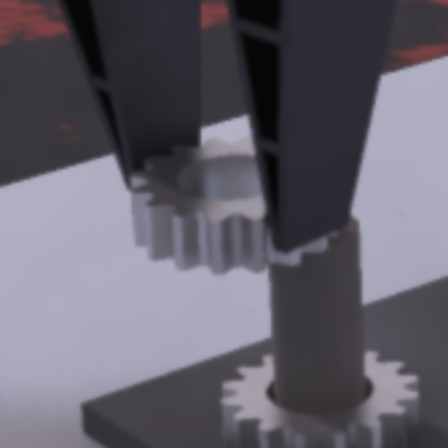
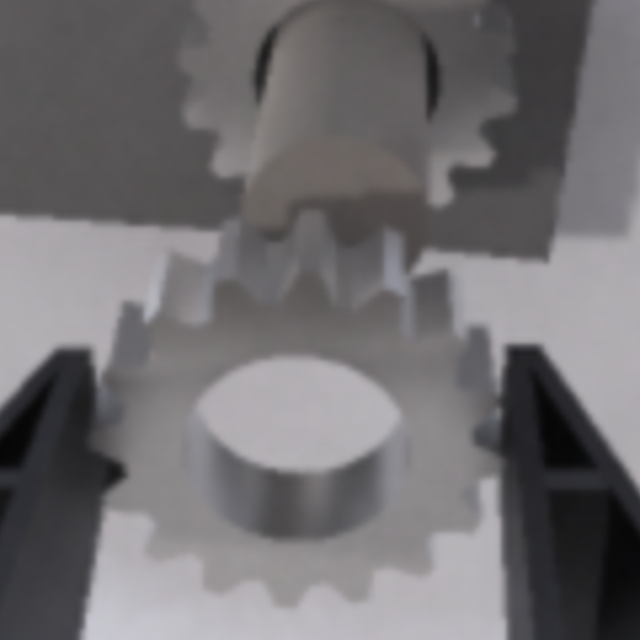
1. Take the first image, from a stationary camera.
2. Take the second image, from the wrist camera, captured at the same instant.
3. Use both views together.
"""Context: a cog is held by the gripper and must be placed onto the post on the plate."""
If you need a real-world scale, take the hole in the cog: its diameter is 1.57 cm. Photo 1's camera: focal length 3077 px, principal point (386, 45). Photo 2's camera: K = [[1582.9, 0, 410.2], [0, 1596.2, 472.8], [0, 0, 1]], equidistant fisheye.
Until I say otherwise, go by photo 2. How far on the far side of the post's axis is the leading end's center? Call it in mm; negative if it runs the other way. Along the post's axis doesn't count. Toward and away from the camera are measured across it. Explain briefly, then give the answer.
Photo 2: leading end at (300, 385), post at (335, 222)
Photo 1: leading end at (235, 230), post at (313, 227)
Let g be the gap along the axis, d the offset away from photo 2's camera, and s the offset to the right in photo 2
s ≈ -1.4 mm
In photo 2 it looks 11.9 mm out along the axis: 0.47 g + 0.88 d + 0.01 s = 11.9
In photo 1 it looks 0.0 mm out along the axis: 0.92 g - 0.23 d - 0.32 s = 0.0
Solving: g = 2.6 mm, d = 12.2 mm
So: 12.2

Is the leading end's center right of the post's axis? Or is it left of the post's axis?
left
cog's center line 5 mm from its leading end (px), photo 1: (234, 197)
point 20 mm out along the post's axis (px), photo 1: (307, 95)
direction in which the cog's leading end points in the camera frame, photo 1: [0.03, 0.93, 0.37]
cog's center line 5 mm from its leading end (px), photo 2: (297, 426)
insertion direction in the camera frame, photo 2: [0.00, -0.60, 0.80]
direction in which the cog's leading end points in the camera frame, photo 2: [-0.03, -0.61, 0.79]
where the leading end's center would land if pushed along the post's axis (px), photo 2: (301, 367)
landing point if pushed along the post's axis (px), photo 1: (236, 246)
